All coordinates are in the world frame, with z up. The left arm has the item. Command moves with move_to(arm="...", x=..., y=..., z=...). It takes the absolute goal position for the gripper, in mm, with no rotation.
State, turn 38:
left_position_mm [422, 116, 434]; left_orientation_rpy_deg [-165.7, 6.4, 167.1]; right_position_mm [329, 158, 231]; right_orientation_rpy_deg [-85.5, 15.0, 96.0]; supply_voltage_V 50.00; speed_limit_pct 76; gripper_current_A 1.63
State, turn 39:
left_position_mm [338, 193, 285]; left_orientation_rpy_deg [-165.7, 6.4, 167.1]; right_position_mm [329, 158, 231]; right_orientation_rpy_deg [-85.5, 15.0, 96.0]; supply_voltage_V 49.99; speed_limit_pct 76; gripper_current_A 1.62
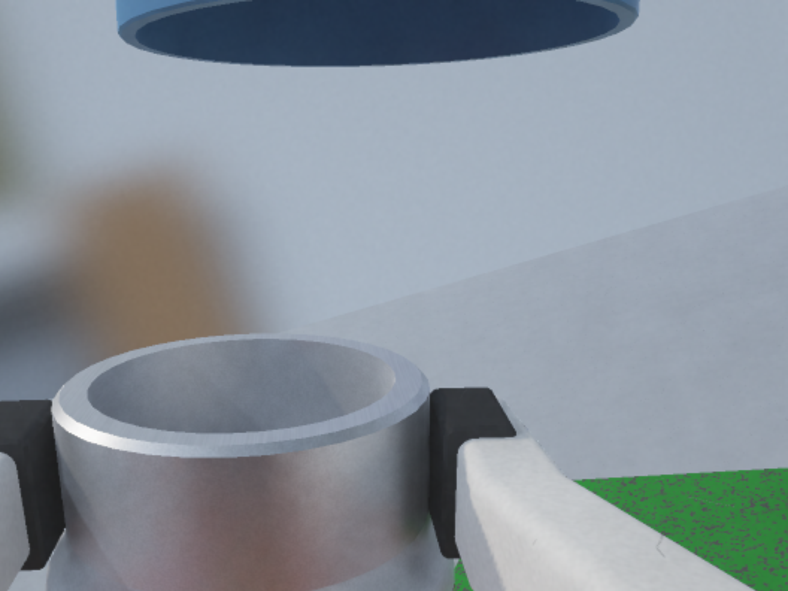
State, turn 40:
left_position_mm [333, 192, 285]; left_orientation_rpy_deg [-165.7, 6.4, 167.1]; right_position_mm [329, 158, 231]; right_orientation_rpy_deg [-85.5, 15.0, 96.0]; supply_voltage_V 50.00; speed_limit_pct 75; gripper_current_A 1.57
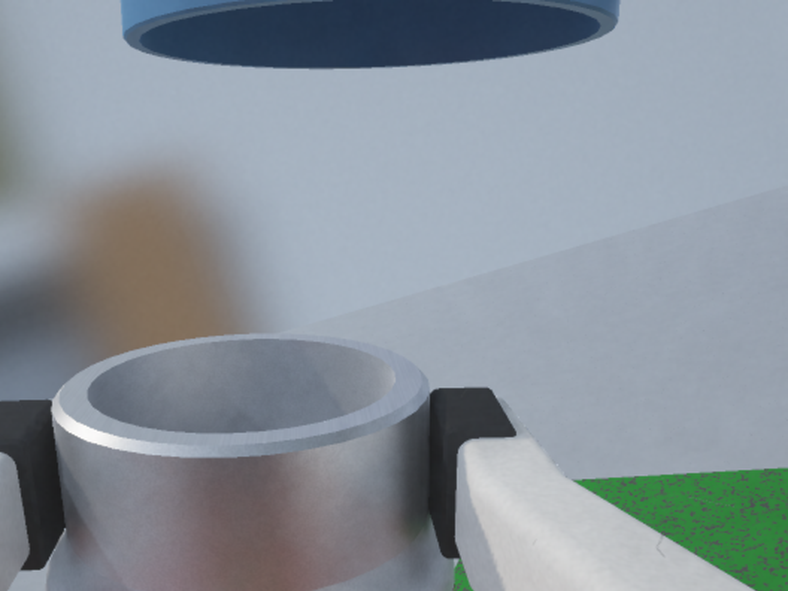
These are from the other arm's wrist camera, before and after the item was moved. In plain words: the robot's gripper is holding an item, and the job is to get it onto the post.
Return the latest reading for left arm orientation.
[-165.7, 6.4, 167.1]

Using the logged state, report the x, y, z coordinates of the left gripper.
[333, 192, 285]

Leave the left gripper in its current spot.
move_to(arm="left", x=333, y=192, z=285)

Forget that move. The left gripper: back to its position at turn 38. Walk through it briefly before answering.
Now at [333, 192, 285]
Move by [89, -76, 149]
x: 333 + 89 = 422
y: 192 - 76 = 116
z: 285 + 149 = 434
So: move_to(arm="left", x=422, y=116, z=434)
